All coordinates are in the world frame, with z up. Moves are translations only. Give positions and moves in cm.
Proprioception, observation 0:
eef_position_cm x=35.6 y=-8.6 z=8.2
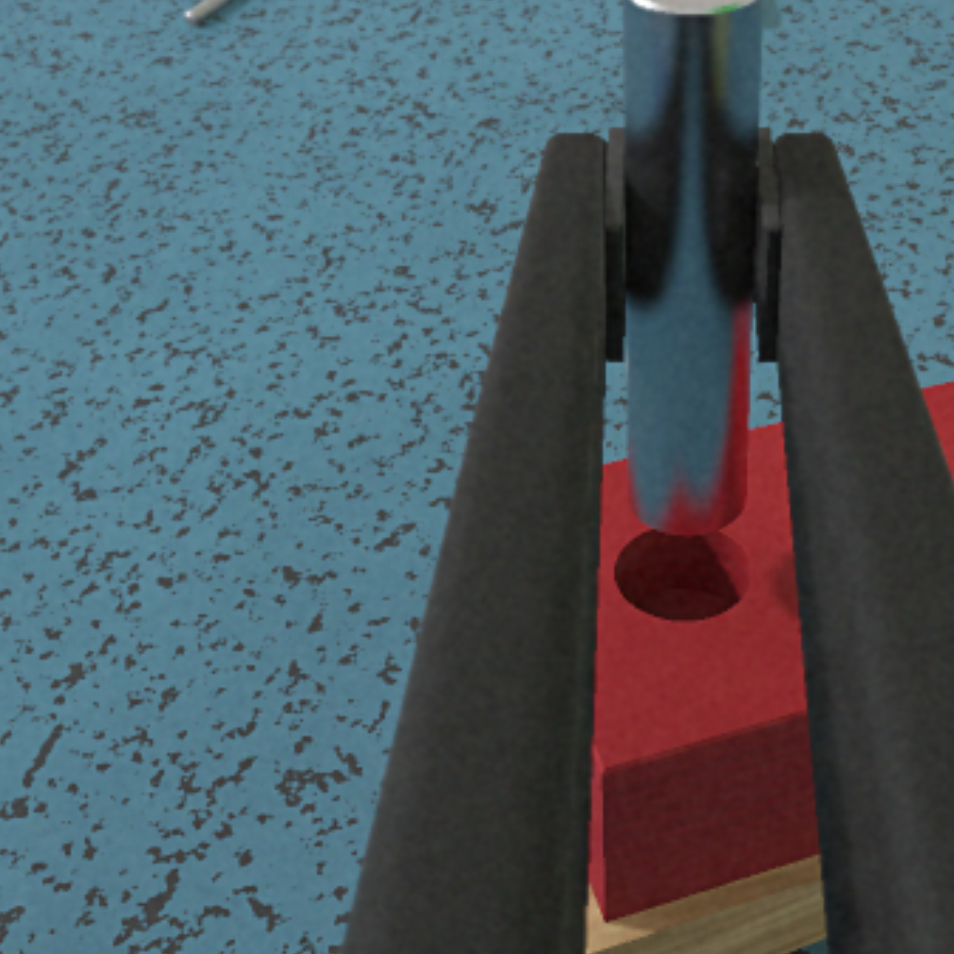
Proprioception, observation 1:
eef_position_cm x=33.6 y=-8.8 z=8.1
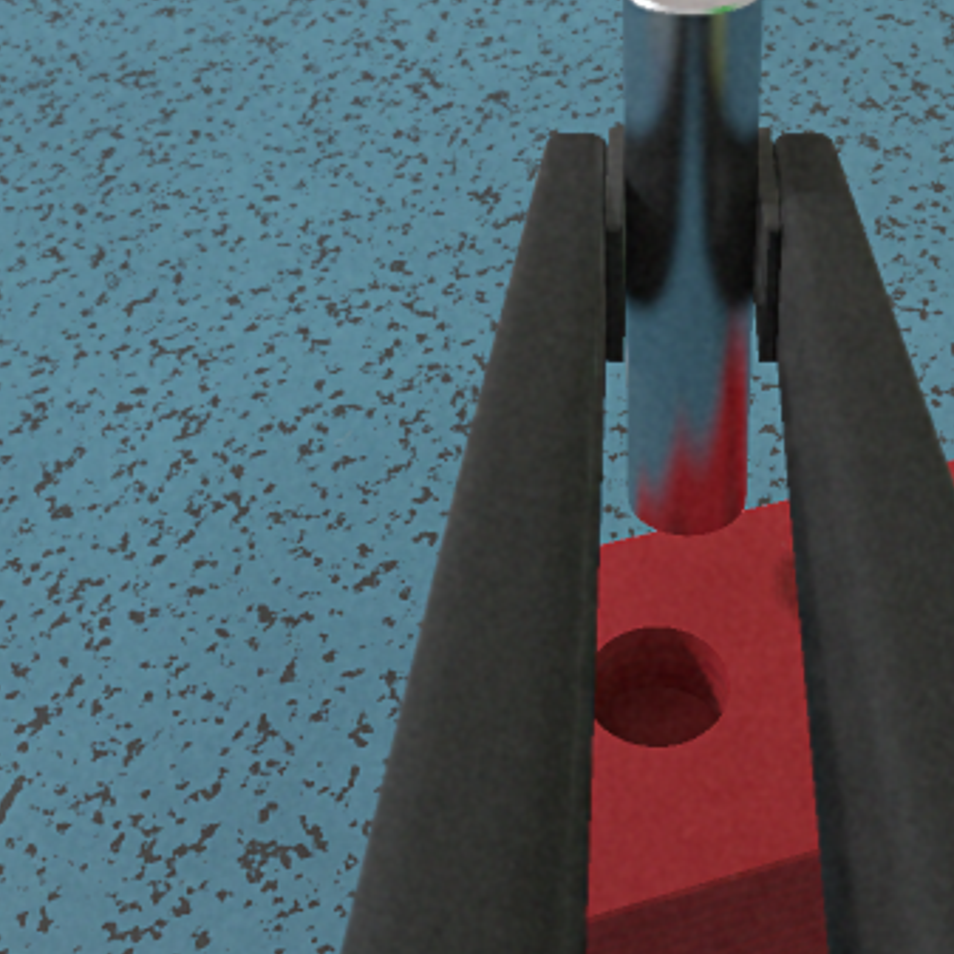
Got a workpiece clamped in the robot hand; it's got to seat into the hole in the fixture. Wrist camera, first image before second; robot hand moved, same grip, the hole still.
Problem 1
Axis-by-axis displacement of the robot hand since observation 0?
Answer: x=-2.0 y=-0.2 z=-0.1
